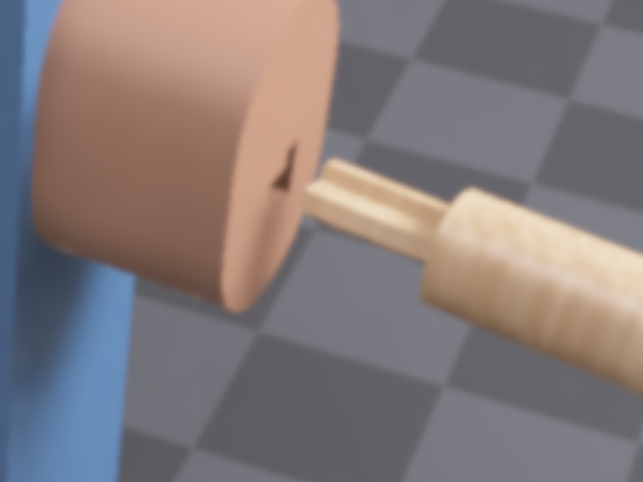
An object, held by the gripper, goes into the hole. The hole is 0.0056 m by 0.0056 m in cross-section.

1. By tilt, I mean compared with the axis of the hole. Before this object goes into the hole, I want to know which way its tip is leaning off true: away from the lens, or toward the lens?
Away from the lens
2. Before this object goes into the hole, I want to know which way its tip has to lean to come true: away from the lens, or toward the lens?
Toward the lens
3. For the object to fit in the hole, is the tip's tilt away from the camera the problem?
Yes
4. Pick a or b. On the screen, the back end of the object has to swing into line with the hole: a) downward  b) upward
b
